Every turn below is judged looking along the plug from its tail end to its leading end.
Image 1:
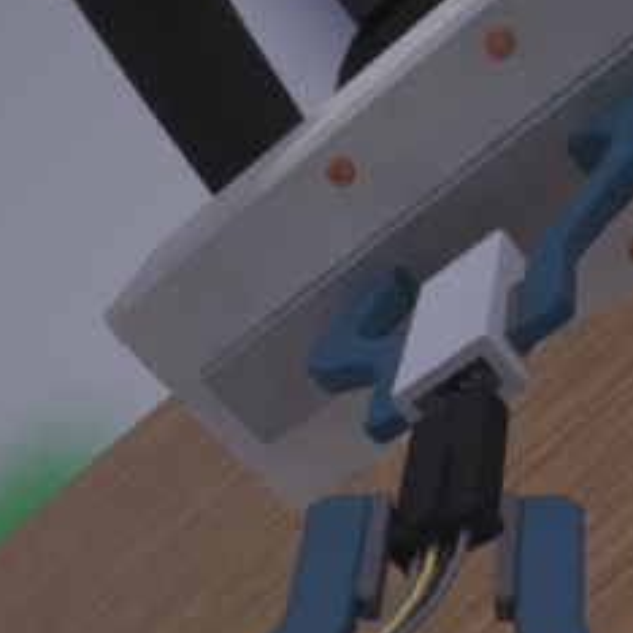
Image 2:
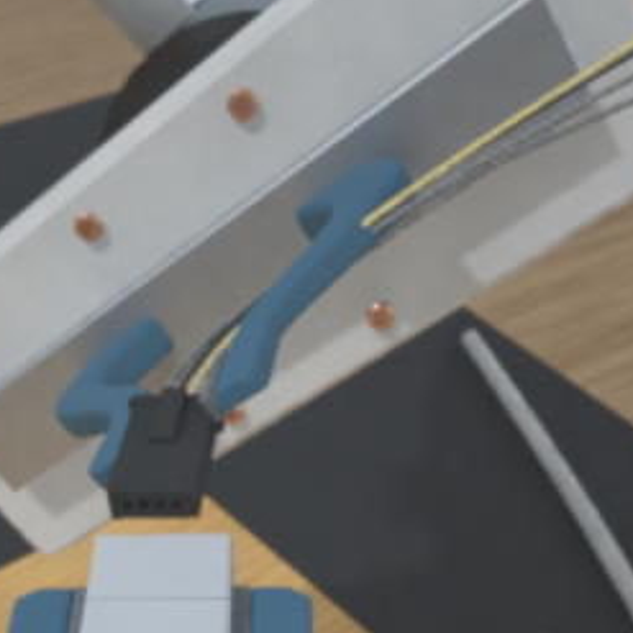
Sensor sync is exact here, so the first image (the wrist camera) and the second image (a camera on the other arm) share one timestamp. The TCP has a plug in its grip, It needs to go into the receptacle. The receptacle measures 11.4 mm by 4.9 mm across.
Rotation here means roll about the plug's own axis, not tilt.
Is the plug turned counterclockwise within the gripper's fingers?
Yes
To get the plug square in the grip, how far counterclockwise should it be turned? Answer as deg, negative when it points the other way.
-32
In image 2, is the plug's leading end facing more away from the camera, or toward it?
Toward
